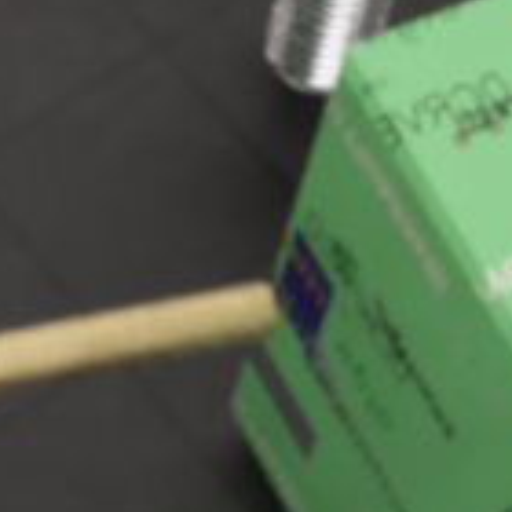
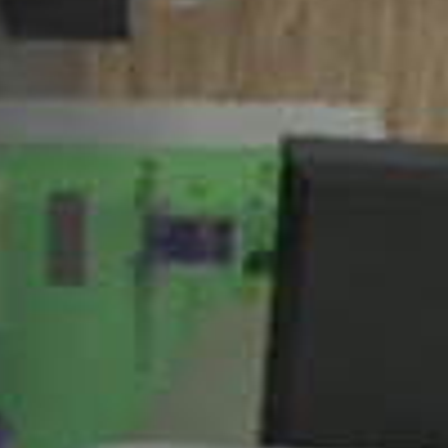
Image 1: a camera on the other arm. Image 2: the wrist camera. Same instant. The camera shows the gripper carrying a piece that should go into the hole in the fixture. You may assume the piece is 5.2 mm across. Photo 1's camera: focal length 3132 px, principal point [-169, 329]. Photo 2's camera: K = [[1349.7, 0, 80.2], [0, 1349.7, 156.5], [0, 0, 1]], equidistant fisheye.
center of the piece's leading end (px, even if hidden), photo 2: [254, 291]

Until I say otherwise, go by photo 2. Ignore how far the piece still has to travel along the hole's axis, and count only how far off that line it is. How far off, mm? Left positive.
1.2 mm

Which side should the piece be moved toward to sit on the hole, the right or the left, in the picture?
right

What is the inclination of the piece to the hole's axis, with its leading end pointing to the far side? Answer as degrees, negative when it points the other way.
10

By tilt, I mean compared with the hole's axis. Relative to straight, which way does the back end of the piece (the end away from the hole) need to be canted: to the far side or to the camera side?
Far side

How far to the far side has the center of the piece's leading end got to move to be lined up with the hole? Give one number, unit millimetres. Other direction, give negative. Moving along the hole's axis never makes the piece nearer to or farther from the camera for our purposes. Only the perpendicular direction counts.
-0.5
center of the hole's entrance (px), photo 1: [344, 267]
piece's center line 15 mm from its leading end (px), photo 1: [108, 340]
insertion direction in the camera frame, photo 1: [0.91, -0.34, 0.22]
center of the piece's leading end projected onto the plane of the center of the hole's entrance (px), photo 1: [345, 279]
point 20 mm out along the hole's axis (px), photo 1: [143, 344]
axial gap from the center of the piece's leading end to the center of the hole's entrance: 7.4 mm

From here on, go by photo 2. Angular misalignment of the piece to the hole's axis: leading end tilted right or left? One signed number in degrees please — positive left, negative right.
1
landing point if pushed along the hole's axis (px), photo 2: [252, 269]
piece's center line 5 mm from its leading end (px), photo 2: [255, 300]
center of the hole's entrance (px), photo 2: [260, 265]
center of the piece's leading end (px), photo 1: [271, 308]

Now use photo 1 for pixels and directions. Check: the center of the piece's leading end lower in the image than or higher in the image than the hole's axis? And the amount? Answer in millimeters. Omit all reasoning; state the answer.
lower, 1.1 mm
